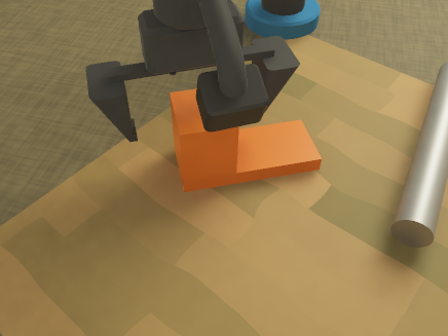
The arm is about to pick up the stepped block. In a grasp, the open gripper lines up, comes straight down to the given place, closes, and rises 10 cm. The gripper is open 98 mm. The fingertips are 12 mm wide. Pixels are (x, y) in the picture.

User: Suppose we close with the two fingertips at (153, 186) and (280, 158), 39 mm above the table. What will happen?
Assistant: The fingers miss it, and close on air.
